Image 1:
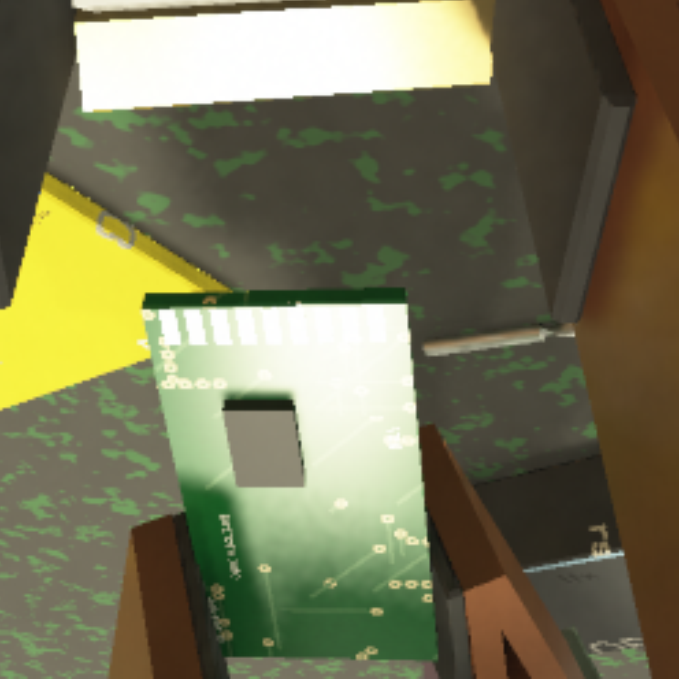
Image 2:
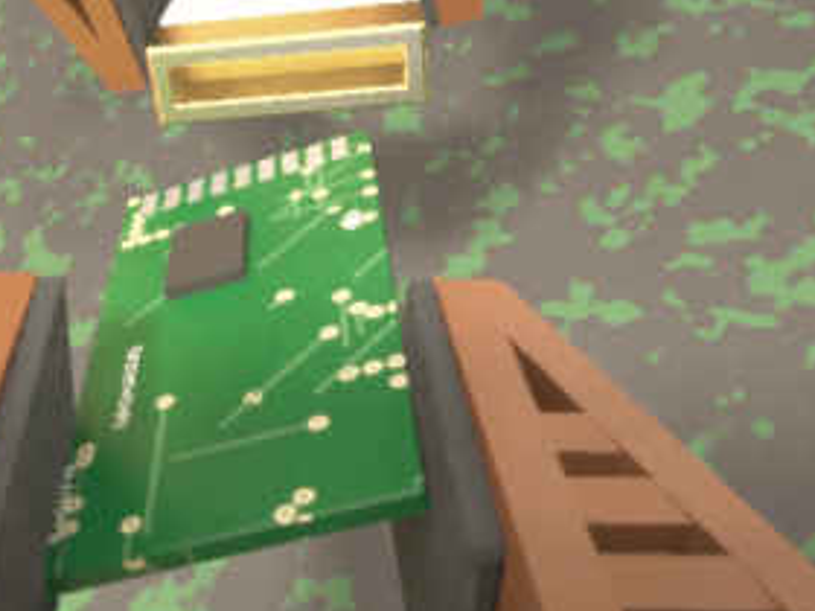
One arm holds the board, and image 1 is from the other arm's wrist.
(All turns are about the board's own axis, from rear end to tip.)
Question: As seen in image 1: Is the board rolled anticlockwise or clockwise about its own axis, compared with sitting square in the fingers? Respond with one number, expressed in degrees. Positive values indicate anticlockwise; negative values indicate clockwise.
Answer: -20

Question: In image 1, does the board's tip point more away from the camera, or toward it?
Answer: Toward

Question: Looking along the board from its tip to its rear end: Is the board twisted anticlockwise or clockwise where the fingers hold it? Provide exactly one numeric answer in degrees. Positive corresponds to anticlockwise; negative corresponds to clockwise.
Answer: -20
